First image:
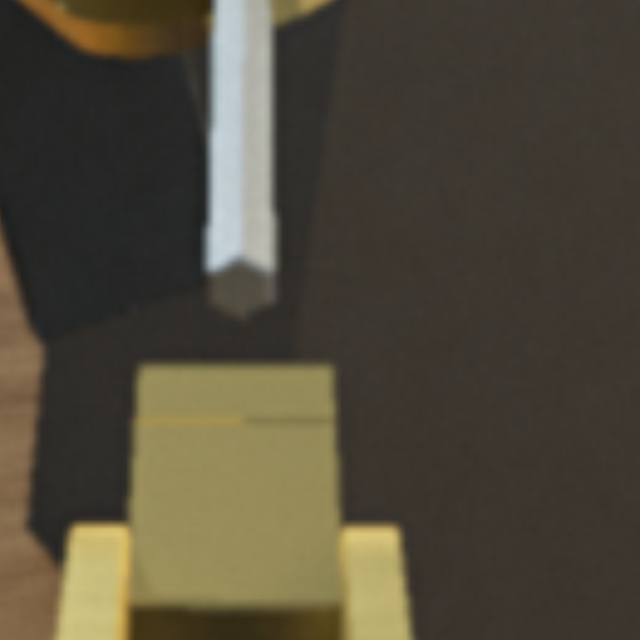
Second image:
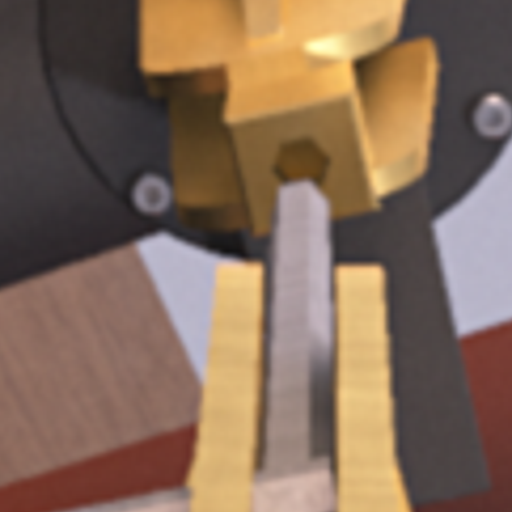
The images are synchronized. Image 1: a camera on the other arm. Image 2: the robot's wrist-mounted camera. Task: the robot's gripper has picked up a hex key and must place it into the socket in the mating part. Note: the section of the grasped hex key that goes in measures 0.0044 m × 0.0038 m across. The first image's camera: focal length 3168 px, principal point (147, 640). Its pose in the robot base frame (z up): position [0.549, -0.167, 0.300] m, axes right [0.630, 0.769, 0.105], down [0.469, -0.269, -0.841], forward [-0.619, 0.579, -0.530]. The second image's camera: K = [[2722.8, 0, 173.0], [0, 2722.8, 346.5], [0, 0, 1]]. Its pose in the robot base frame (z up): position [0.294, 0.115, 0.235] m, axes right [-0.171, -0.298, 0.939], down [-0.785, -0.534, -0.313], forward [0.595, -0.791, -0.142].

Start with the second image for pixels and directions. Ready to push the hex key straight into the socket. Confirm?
Yes. It's lined up and straight, so push it straight in.
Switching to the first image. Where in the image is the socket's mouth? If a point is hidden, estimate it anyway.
(235, 452)
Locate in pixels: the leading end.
(240, 288)
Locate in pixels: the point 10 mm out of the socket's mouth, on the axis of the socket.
(235, 365)
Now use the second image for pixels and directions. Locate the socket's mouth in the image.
(301, 165)
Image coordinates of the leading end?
(299, 206)
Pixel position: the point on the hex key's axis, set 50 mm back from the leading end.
(296, 367)
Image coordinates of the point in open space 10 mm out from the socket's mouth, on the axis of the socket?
(300, 186)
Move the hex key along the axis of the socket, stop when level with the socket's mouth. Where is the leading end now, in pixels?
(300, 162)
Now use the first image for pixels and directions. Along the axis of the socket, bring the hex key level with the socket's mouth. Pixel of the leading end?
(239, 452)
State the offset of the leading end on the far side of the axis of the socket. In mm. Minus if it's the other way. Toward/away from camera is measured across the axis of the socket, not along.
0
